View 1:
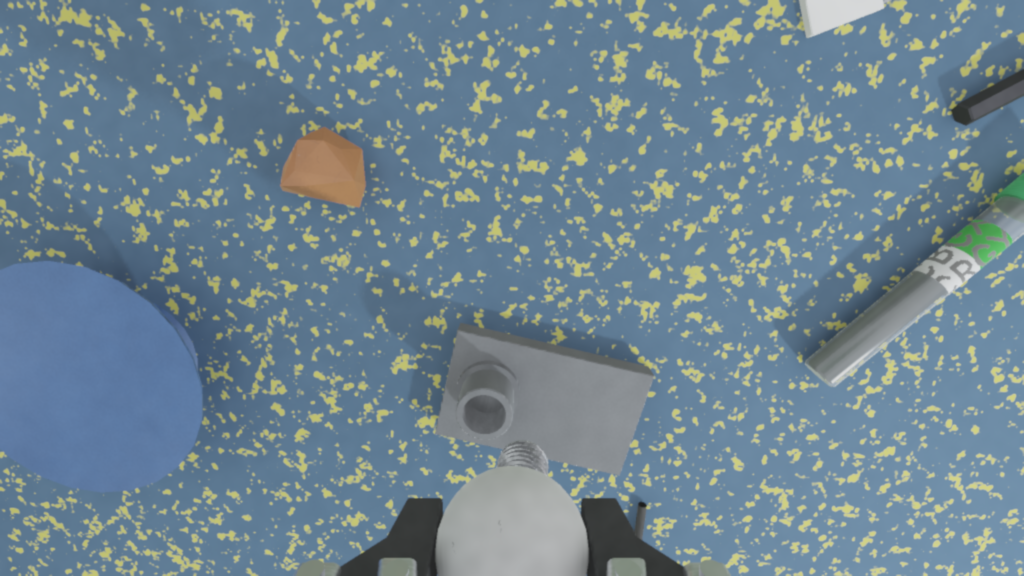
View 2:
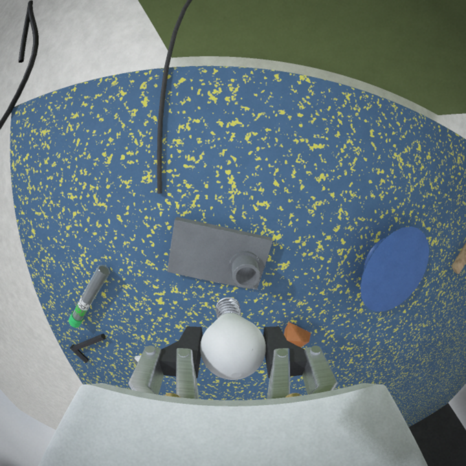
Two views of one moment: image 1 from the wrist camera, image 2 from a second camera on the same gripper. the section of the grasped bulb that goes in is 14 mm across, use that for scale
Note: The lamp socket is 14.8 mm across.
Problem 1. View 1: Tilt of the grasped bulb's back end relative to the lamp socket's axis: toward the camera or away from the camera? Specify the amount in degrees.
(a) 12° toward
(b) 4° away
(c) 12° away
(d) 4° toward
d
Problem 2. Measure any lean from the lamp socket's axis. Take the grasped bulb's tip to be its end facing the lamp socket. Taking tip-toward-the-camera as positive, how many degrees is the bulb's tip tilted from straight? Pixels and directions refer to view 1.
-4 degrees
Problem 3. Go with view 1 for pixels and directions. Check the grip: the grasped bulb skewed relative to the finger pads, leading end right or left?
right
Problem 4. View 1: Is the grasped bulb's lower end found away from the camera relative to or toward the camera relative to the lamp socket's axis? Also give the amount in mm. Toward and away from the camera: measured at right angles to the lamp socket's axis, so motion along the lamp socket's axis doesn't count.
toward, 3.8 mm
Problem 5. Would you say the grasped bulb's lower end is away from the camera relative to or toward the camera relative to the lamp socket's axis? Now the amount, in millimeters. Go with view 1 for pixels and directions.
toward, 3.8 mm
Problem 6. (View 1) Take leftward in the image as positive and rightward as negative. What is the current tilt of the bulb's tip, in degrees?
-4°
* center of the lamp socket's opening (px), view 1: [484, 414]
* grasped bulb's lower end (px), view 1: [523, 462]
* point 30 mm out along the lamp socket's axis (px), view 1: [474, 471]
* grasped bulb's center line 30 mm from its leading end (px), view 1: [512, 539]
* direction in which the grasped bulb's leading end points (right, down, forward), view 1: [0.10, -0.18, 0.98]
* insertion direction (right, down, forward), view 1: [0.03, -0.26, 0.97]
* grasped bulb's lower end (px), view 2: [227, 305]
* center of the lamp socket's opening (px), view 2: [246, 276]
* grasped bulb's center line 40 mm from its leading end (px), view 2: [234, 361]
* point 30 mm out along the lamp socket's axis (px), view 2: [250, 301]
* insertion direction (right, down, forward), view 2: [-0.03, -0.32, 0.95]
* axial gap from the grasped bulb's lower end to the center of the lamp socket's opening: 29.4 mm
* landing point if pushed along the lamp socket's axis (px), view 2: [227, 280]
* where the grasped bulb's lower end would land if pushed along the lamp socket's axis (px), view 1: [523, 408]
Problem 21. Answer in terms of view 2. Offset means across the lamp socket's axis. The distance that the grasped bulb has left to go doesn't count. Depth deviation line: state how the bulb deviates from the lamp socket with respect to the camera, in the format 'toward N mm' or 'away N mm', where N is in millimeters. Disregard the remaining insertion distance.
away 1.7 mm
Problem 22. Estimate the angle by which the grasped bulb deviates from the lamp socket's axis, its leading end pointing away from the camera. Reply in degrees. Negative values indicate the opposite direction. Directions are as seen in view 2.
-5
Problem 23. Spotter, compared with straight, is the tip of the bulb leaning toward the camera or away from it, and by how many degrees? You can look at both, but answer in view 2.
Toward the camera, 5°
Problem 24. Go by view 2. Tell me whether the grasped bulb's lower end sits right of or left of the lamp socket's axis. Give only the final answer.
left
